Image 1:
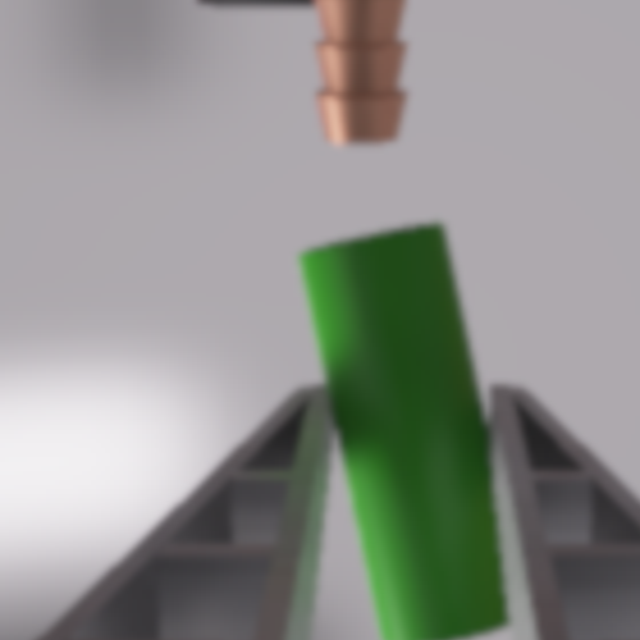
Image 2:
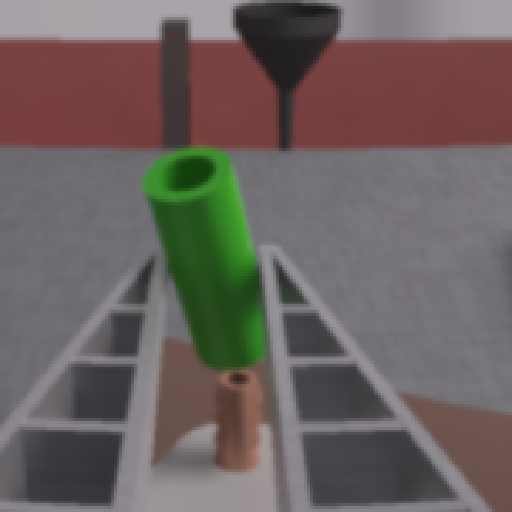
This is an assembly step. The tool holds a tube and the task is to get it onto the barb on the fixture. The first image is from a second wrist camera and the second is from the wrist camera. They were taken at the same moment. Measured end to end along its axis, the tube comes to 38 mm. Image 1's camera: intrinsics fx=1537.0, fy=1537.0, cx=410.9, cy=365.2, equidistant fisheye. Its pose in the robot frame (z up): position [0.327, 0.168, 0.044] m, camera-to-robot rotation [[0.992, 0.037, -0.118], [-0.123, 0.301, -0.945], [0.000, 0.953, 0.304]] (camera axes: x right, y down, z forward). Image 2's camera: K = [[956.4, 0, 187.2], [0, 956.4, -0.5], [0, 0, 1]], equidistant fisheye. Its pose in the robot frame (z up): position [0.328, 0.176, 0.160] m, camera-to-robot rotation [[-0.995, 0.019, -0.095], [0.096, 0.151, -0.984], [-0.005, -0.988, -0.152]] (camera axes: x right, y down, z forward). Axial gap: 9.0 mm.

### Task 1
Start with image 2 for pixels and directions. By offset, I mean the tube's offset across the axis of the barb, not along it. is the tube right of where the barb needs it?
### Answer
no
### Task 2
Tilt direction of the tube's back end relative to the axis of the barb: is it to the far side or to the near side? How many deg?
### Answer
15.9 deg to the near side
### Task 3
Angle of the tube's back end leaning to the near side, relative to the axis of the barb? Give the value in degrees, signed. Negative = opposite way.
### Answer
15.9
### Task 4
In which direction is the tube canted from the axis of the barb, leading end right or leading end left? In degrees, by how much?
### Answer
11.7 deg right
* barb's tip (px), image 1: (361, 138)
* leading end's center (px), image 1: (370, 237)
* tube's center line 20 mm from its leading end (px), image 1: (415, 445)
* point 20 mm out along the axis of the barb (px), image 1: (363, 341)
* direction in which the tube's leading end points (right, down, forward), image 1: [-0.21, -0.98, -0.04]
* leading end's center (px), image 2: (234, 343)
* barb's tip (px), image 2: (238, 378)
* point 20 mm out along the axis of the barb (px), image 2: (240, 281)
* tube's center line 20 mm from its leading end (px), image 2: (211, 259)
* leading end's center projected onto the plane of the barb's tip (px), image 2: (234, 386)
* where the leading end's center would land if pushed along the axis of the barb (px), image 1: (370, 142)
